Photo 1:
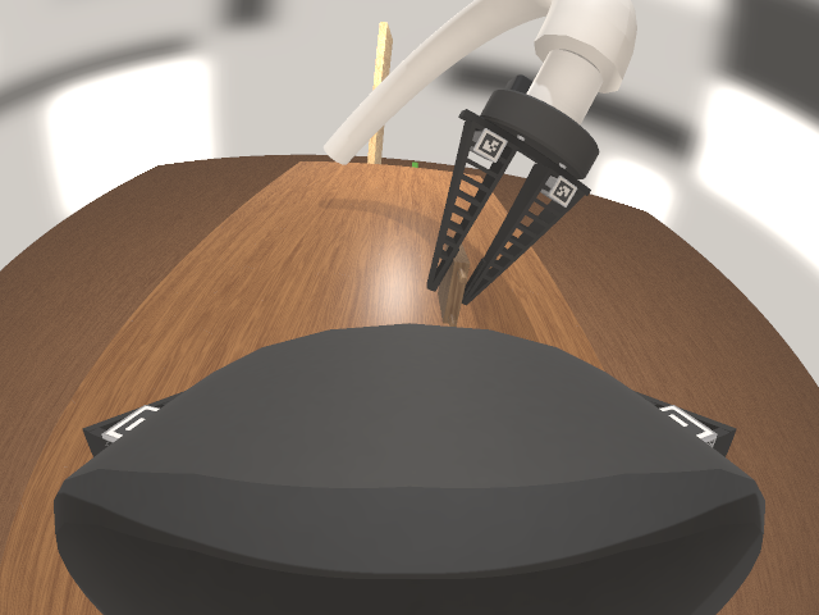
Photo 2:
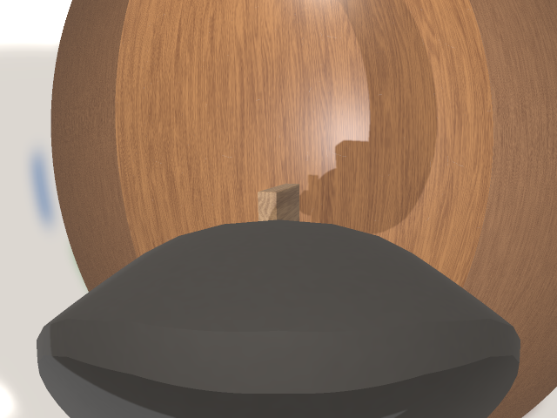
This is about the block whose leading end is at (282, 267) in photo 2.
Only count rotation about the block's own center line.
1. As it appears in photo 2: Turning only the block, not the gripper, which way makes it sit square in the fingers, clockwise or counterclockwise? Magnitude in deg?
19 degrees counterclockwise
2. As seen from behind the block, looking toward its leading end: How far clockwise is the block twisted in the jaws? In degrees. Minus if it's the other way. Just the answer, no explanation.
19
